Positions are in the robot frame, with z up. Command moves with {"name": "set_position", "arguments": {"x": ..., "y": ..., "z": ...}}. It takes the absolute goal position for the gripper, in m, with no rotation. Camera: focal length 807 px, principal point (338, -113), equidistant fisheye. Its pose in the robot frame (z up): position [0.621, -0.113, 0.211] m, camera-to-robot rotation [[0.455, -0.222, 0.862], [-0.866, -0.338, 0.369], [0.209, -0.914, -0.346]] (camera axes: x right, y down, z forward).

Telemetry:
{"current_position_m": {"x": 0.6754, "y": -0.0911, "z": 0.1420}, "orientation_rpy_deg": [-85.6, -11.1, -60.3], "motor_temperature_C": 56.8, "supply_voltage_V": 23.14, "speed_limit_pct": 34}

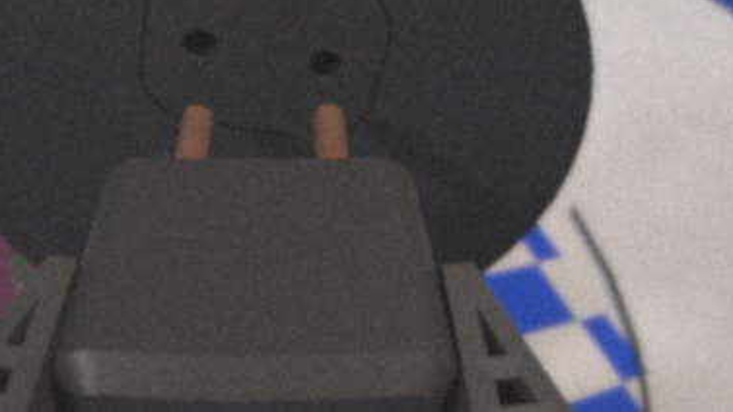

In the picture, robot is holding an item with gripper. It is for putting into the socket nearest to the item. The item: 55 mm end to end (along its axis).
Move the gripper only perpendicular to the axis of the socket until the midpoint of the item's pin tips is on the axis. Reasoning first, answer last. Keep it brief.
Now at {"x": 0.6754, "y": -0.0911, "z": 0.1420}
Move by {"x": -0.0006, "y": 0.0011, "z": 0.0063}
x: 0.6754 - 0.0006 = 0.6748
y: -0.0911 + 0.0011 = -0.0900
z: 0.1420 + 0.0063 = 0.1483
Answer: {"name": "set_position", "arguments": {"x": 0.6748, "y": -0.0900, "z": 0.1483}}

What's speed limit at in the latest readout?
34%
